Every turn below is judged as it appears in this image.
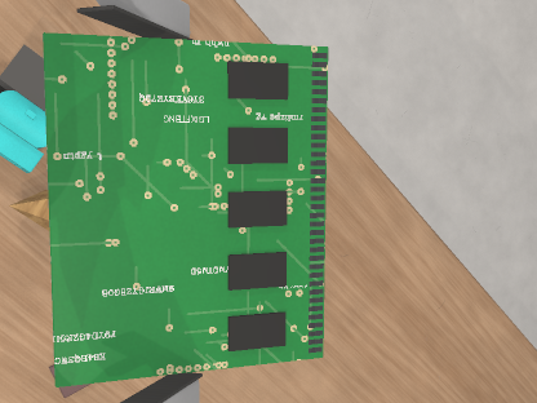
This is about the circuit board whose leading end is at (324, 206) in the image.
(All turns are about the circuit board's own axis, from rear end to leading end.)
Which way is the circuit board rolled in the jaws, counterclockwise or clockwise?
clockwise
